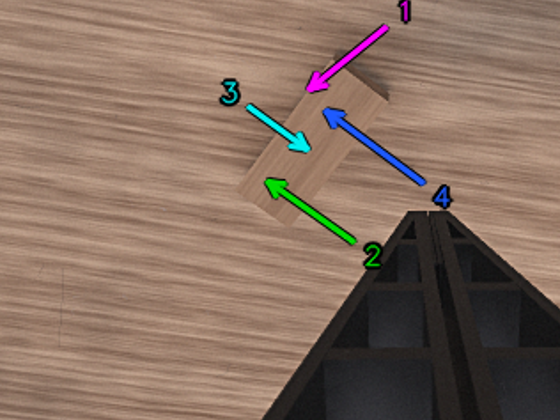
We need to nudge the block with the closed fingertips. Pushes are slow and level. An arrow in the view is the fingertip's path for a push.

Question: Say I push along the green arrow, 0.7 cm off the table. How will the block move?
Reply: It slides, and turns clockwise by about 30° (seen from above).
